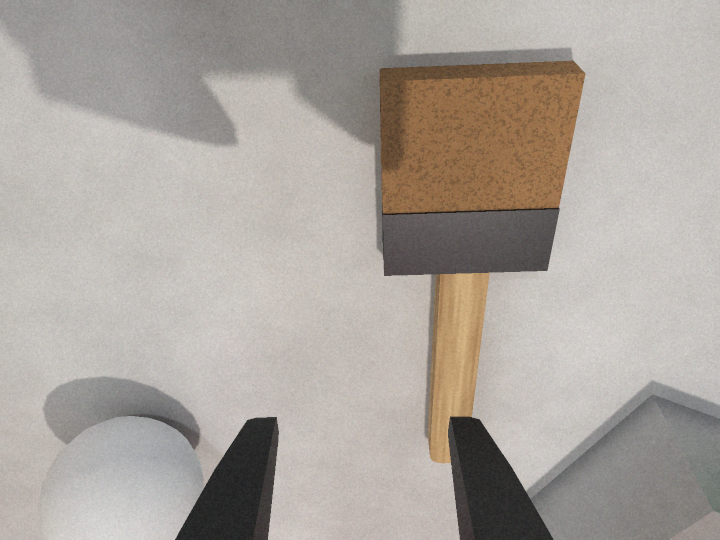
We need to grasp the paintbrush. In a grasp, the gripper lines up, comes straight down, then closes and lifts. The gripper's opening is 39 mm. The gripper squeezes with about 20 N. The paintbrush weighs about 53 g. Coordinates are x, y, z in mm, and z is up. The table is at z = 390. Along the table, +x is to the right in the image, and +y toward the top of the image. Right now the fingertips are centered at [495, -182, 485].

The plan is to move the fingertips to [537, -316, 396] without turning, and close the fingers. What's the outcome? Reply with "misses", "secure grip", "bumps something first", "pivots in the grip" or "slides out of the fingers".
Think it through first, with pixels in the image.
Open fingertips: [405, 447] and [484, 447]
Their height above the table: 6 mm
Way in: clear.
The fingers overlap it by 6 mm from their tips.
Width at the pads: 17 mm
Once gripped, the pads press on it head-on.
Weight: about 53 g
Center of mass: [462, 260], 116 mm horizontally from the middle of where it's gripped
The pads can hold that.
Answer: secure grip
